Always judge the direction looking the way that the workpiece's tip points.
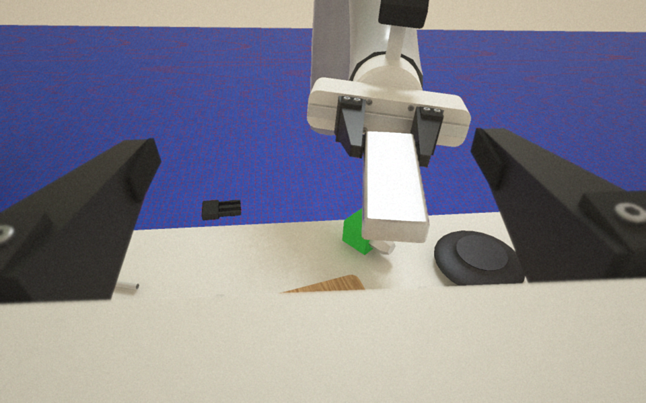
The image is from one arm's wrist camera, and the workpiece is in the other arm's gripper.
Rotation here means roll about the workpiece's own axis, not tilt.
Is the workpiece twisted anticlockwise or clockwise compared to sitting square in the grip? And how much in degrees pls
clockwise, 4 degrees
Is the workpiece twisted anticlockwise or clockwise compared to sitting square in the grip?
clockwise
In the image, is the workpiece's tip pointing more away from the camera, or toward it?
toward
